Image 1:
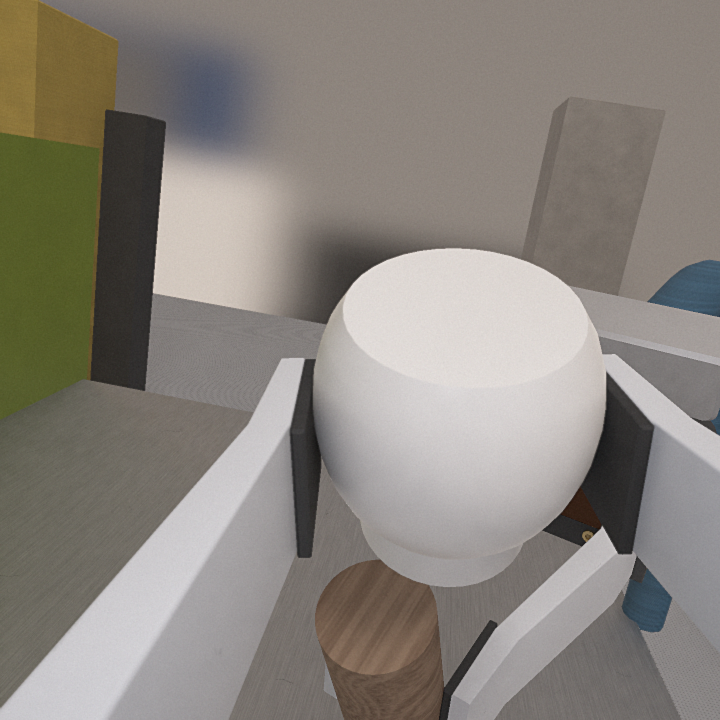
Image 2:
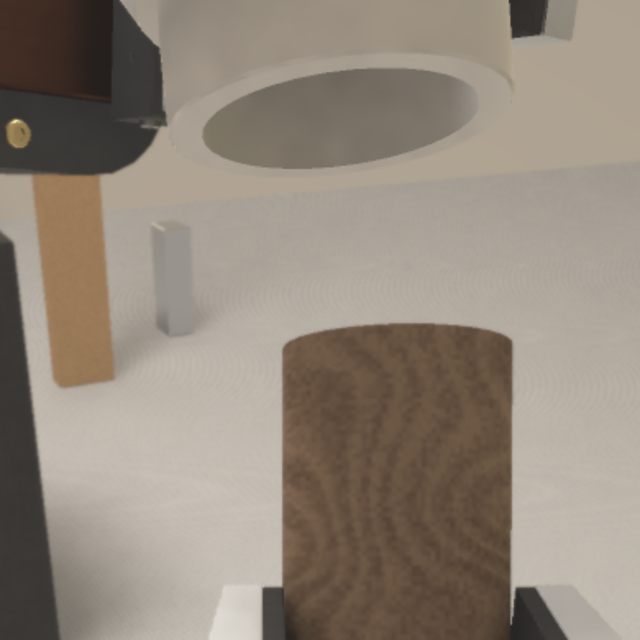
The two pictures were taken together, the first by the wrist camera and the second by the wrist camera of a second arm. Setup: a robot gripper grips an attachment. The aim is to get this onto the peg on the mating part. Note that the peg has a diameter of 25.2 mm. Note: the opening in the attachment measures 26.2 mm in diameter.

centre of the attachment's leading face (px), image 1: (442, 513)
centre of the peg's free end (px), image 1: (375, 613)
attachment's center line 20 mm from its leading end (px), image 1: (449, 443)
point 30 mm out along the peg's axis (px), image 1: (357, 522)
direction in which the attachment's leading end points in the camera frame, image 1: [0.01, 0.78, 0.63]
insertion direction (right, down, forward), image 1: [0.12, 0.77, 0.62]
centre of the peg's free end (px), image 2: (396, 348)
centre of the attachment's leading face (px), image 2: (339, 124)
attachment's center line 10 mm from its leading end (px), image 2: (330, 15)
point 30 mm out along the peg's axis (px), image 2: (397, 73)
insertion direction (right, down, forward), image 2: [0.00, 1.00, 0.03]
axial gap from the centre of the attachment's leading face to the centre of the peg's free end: 18 mm
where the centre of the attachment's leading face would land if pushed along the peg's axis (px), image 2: (339, 313)
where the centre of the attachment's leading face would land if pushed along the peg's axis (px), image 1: (445, 565)

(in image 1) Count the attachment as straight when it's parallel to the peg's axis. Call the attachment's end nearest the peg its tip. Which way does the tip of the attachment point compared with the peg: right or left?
Left

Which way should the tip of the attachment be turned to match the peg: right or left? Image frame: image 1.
Right

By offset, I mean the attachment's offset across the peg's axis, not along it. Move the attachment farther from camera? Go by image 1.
No

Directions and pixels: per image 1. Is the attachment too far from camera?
Yes

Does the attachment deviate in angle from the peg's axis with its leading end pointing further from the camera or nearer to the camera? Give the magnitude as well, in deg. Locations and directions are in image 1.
0.5° further

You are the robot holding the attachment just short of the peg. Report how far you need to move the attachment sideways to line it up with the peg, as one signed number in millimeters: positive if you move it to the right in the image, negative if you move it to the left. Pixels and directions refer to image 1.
-16 mm

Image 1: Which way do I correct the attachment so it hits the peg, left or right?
left

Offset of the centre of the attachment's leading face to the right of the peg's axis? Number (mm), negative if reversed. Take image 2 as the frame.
-6

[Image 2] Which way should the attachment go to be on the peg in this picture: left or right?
right

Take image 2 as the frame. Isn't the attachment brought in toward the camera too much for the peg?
Yes
